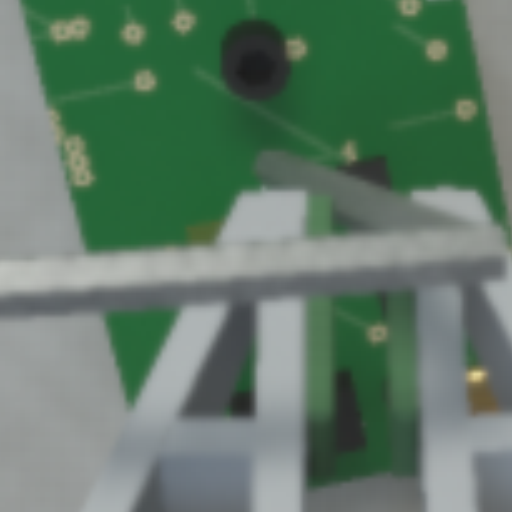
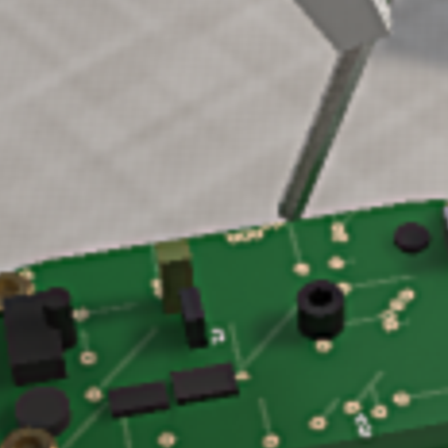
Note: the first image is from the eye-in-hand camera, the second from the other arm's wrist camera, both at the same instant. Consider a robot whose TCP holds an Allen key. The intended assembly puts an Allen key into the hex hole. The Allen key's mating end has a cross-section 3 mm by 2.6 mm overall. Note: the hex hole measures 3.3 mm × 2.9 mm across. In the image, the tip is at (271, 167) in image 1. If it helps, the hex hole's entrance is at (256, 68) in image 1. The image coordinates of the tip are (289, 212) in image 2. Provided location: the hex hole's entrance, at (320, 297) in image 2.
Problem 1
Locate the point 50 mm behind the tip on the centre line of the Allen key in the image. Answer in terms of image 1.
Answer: (406, 227)
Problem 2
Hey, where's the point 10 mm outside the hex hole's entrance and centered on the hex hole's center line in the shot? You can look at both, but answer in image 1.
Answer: (261, 109)
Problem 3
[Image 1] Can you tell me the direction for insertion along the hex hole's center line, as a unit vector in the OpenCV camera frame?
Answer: [-0.11, -0.20, 0.97]
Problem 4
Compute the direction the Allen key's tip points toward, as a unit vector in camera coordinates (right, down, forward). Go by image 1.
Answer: [-0.21, 0.09, 0.97]
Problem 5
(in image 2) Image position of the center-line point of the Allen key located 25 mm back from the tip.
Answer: (350, 64)
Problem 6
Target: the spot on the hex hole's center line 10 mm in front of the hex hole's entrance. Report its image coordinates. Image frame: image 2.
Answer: (317, 237)
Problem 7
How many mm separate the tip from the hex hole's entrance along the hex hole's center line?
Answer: 14.6 mm
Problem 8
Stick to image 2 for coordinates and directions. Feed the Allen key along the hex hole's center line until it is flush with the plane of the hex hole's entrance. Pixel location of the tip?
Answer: (294, 301)
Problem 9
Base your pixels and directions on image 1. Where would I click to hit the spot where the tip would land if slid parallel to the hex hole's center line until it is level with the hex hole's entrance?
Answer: (263, 104)
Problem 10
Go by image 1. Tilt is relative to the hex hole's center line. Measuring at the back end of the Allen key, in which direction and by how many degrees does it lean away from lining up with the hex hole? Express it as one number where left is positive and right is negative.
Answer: -7.6°
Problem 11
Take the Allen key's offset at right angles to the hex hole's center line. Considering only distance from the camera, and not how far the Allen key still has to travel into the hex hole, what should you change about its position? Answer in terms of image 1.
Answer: Move it closer to the camera
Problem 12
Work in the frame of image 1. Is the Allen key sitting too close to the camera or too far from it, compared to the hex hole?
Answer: Too far
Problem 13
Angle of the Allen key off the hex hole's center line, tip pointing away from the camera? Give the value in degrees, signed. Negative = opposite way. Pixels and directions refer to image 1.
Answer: 15.9
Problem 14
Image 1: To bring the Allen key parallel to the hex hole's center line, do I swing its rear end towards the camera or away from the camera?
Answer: Away
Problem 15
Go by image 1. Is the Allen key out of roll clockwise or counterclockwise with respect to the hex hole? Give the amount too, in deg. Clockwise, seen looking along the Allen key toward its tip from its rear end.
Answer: Hard to tell from this view: somewhere between 19.0° clockwise and 14.0° counterclockwise. I'd look again from closer, or from another side.
